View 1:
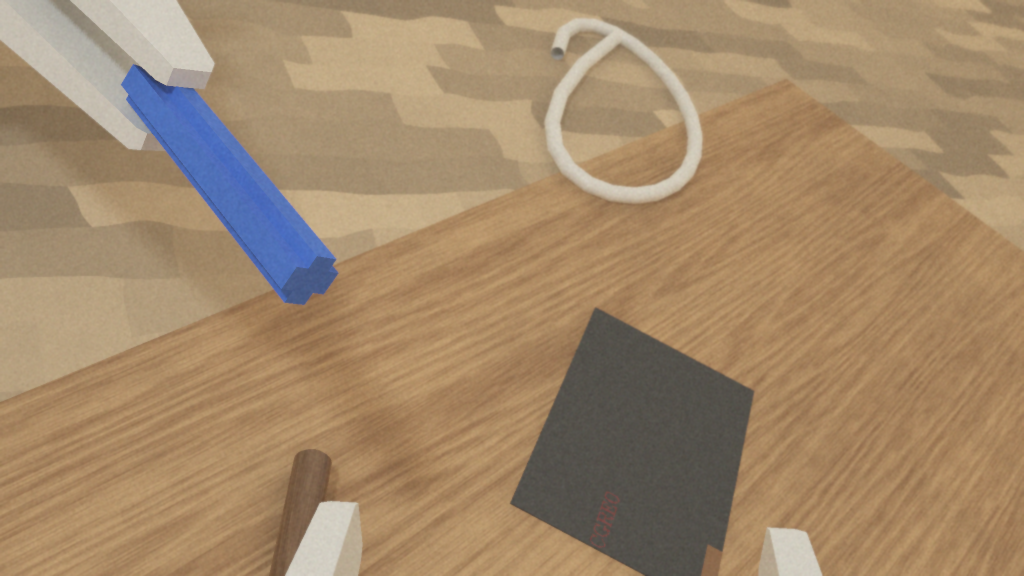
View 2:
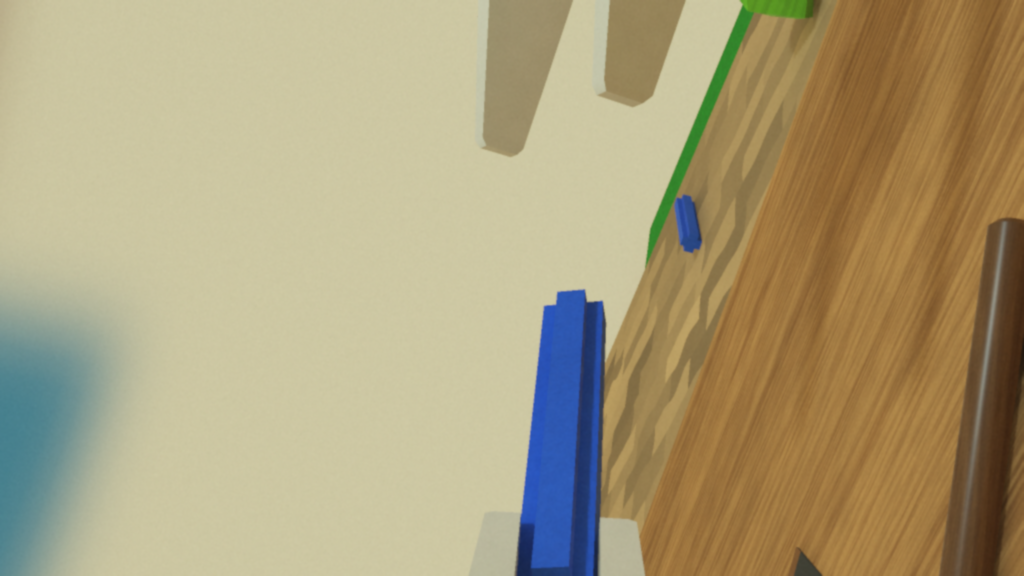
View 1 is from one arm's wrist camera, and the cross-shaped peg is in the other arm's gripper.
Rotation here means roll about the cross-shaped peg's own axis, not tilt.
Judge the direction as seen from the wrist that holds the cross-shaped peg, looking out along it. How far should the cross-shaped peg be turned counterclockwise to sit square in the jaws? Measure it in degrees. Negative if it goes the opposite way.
-10
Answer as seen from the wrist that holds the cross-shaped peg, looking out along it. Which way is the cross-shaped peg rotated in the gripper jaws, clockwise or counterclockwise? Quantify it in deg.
10 degrees counterclockwise
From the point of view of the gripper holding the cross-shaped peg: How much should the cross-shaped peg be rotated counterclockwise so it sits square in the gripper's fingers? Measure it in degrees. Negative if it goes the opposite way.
-10
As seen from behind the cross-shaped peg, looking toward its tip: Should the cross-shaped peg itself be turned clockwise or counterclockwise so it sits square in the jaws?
Clockwise
